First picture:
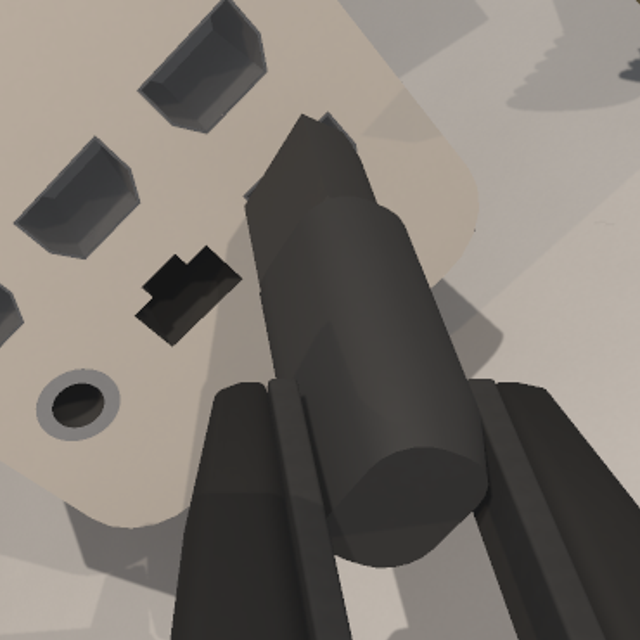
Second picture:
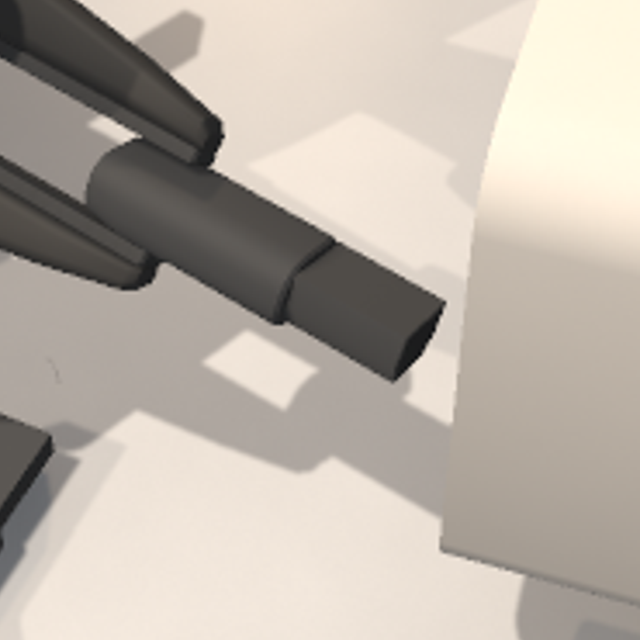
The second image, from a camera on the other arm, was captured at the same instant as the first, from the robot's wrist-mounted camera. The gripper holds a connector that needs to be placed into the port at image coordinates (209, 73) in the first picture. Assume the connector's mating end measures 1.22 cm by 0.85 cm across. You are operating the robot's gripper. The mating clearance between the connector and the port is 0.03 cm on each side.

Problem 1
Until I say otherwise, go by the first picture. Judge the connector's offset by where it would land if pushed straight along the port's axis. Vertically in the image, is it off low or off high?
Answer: Low

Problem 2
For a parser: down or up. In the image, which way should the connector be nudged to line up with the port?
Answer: up

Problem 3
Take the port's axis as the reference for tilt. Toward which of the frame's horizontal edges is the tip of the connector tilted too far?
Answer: Toward the top edge

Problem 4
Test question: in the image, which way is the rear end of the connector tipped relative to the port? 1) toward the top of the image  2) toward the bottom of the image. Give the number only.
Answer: 2

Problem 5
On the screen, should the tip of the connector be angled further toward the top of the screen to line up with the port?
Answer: No

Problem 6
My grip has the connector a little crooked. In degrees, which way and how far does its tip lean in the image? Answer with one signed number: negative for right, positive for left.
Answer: -14°

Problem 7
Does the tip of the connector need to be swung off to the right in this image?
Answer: No.

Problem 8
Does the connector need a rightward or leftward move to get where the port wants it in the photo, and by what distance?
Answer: Leftward, 8.8 mm

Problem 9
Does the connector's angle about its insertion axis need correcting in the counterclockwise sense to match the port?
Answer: No.
